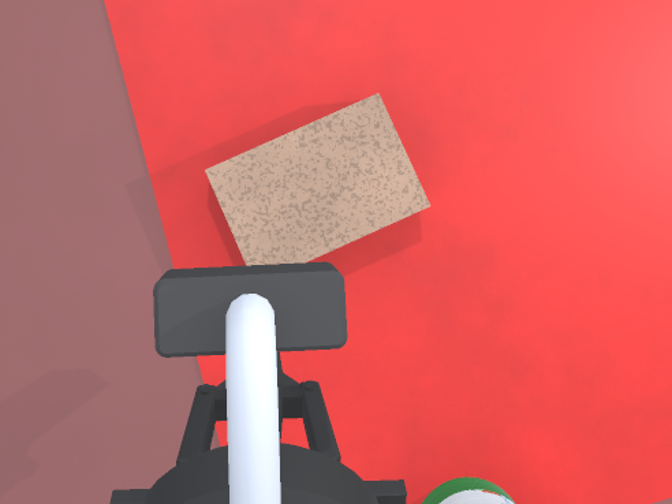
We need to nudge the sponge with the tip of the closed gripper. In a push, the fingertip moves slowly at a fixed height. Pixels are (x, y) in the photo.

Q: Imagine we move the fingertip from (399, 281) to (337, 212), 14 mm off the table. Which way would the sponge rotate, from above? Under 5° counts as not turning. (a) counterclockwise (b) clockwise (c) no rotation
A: c
